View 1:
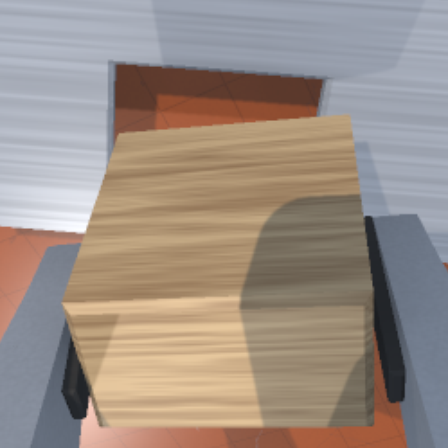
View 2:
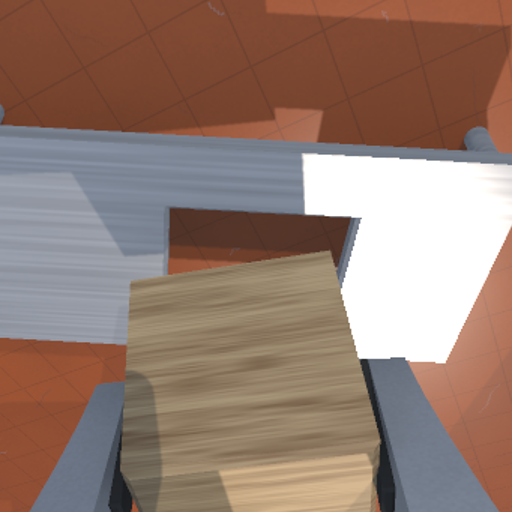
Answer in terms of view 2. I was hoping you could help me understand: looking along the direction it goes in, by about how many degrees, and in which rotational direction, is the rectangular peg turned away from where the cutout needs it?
12° counterclockwise

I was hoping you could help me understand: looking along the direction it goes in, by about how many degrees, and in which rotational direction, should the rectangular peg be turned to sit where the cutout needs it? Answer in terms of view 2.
12° clockwise

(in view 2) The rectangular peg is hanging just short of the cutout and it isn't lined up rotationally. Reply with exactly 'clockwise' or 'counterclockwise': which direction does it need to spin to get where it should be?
clockwise

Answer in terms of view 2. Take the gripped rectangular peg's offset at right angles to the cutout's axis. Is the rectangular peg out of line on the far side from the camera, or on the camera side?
On the camera side, 1.1 mm.

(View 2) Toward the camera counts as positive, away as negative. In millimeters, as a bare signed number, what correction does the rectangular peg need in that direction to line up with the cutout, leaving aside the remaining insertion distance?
-1.1

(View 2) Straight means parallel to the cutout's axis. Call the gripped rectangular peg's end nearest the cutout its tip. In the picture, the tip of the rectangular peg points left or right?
left

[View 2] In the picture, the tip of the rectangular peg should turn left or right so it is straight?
right

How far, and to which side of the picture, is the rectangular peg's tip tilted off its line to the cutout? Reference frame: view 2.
4° to the left

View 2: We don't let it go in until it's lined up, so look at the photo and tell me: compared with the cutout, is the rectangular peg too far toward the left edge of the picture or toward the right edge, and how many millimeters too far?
Toward the left edge, 4.6 mm
